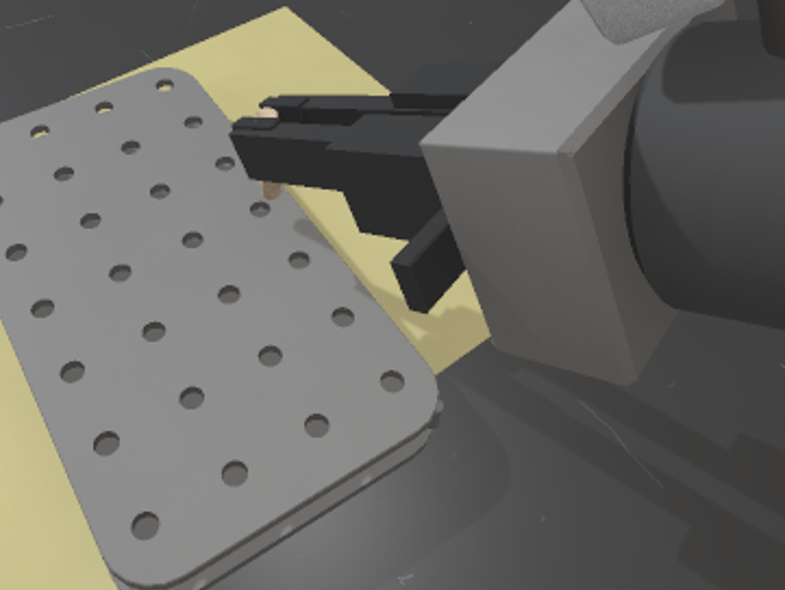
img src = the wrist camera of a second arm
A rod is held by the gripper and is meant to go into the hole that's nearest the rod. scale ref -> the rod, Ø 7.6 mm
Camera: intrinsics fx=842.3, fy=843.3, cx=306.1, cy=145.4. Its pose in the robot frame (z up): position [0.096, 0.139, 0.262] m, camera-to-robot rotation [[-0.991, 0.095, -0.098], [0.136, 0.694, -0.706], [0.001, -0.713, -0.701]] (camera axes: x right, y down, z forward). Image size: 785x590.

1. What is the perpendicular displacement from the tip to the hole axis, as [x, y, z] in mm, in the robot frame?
[4.3, -1.2, 0.0]

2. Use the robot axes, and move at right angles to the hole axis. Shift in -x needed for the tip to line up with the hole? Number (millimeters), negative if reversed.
-4

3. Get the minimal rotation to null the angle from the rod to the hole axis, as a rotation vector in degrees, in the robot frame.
[0, -1, 0]

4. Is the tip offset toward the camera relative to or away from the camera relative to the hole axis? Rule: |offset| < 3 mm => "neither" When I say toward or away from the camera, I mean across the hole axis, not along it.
neither

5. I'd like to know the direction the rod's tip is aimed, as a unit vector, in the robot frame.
[-0.01, 0.00, -1.00]

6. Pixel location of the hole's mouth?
(260, 209)

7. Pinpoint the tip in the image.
(271, 192)

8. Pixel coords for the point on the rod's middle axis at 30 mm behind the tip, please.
(267, 134)

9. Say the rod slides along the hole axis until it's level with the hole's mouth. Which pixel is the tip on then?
(271, 210)
